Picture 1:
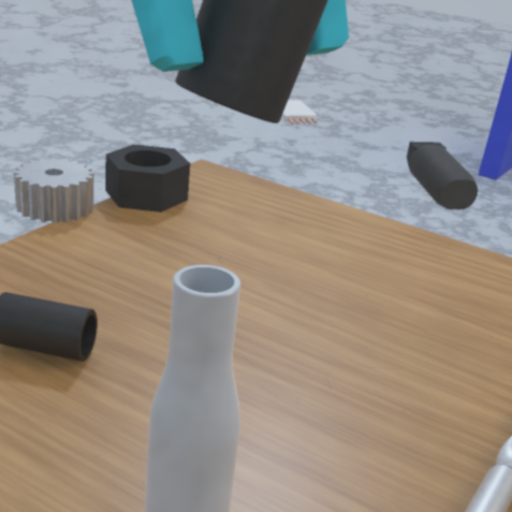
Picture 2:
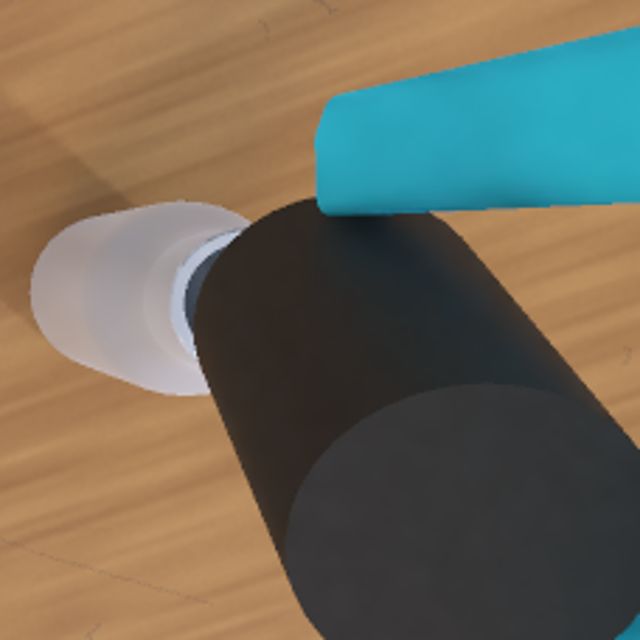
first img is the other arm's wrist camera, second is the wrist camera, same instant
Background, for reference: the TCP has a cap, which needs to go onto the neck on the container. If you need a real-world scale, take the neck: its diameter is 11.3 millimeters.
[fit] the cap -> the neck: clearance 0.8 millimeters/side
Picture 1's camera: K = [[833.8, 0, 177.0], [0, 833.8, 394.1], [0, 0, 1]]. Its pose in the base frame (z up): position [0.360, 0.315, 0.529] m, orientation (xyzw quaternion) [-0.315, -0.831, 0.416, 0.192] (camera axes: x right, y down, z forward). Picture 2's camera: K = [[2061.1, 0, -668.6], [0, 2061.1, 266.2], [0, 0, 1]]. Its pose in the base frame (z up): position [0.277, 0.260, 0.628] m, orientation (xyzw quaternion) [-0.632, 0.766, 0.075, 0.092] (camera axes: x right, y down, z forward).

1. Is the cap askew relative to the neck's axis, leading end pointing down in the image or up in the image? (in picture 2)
Up
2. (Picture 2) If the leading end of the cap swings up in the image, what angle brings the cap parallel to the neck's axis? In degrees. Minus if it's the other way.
-20.0
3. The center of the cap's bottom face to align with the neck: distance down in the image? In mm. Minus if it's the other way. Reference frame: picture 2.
-1
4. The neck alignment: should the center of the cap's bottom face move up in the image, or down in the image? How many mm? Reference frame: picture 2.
1 mm up
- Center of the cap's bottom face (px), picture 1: [226, 103]
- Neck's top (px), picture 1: [207, 279]
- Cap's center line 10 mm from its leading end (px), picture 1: [252, 33]
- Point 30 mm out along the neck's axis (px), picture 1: [222, 95]
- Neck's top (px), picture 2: [250, 304]
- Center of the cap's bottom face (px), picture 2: [338, 320]
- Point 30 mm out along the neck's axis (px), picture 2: [350, 312]
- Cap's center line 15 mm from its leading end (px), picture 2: [400, 422]
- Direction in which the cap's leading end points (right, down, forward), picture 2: [0.23, -0.34, 0.91]
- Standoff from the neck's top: 29 mm
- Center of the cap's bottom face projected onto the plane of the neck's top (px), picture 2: [244, 311]
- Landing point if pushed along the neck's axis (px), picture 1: [211, 280]
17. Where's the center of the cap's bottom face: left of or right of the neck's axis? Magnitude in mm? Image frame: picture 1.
1 mm right
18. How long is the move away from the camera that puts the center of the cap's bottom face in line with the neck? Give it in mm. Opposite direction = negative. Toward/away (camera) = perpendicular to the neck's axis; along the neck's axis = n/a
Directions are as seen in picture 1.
0
